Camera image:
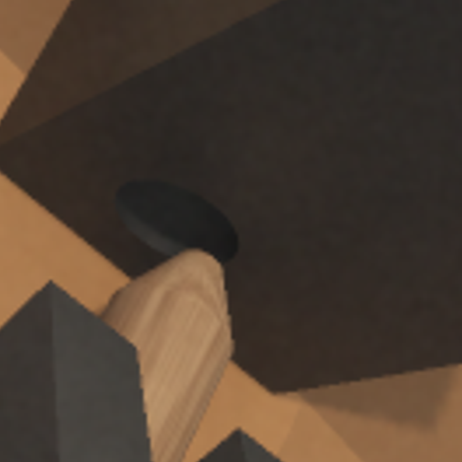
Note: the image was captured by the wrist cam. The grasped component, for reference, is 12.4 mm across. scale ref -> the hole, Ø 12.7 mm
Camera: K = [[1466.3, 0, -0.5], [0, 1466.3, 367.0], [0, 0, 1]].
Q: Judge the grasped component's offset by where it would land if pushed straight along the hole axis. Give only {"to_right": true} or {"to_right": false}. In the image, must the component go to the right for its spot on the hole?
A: {"to_right": false}

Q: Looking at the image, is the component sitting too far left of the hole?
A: No

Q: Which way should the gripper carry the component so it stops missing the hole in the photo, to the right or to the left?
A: It should carry it to the left.
